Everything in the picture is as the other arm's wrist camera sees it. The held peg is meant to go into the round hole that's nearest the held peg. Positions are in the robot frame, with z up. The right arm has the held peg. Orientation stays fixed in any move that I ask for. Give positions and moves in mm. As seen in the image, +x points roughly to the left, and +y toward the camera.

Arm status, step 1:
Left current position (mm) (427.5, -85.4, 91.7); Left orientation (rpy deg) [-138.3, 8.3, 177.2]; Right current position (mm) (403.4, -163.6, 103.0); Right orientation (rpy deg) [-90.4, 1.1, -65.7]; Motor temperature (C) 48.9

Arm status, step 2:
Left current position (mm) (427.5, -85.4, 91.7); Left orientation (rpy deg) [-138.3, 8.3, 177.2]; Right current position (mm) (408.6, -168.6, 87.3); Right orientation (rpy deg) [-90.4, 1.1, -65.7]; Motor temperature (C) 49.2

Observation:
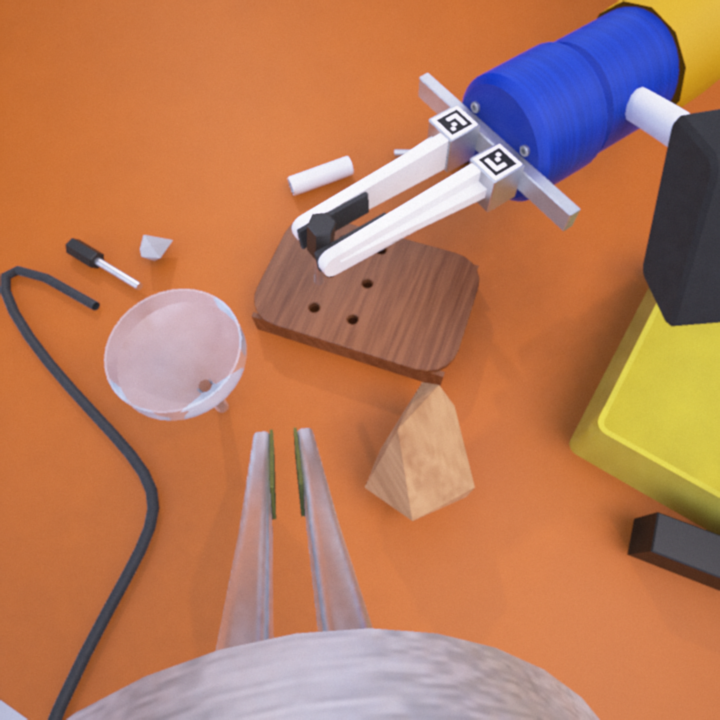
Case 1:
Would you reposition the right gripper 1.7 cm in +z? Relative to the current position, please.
(0.0, 0.0, 17.0)
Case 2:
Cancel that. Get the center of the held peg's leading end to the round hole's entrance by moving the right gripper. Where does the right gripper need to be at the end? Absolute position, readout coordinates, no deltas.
(413.8, -170.2, 59.3)
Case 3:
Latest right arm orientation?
[-90.4, 1.1, -65.7]
